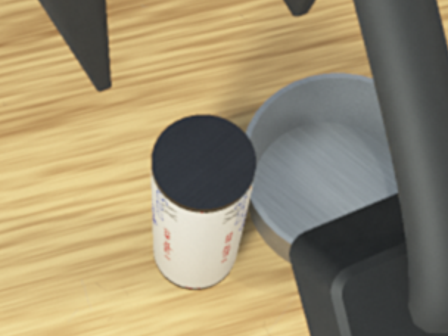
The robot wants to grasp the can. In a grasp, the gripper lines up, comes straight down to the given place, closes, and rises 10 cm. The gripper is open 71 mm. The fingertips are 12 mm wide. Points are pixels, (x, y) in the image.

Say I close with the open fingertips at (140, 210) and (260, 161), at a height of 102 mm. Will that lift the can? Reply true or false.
true
